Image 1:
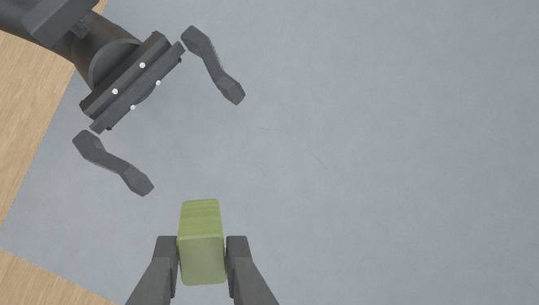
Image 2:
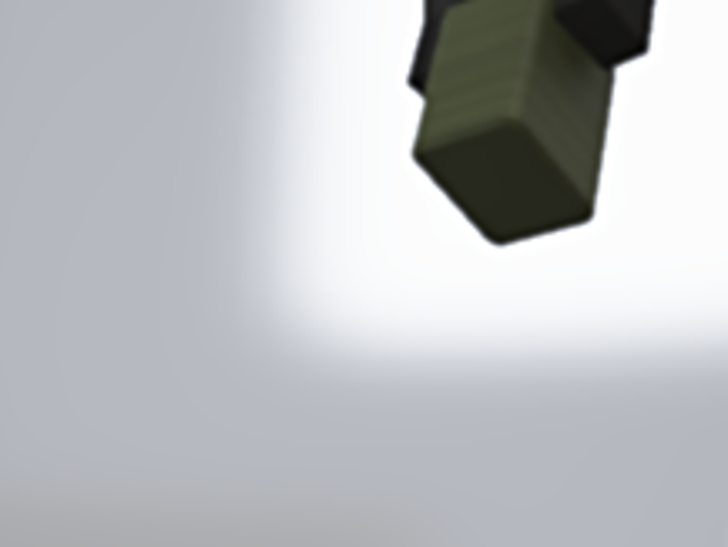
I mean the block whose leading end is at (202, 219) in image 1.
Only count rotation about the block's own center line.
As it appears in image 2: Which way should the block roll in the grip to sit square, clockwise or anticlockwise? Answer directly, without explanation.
Anticlockwise
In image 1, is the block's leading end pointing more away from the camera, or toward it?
Away
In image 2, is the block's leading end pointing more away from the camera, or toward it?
Toward
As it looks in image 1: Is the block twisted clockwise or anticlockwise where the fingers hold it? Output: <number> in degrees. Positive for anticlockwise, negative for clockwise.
5.7
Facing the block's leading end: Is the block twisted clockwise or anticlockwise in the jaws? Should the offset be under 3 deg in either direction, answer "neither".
Clockwise
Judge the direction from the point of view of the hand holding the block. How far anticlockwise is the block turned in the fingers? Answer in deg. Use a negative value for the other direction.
5.7
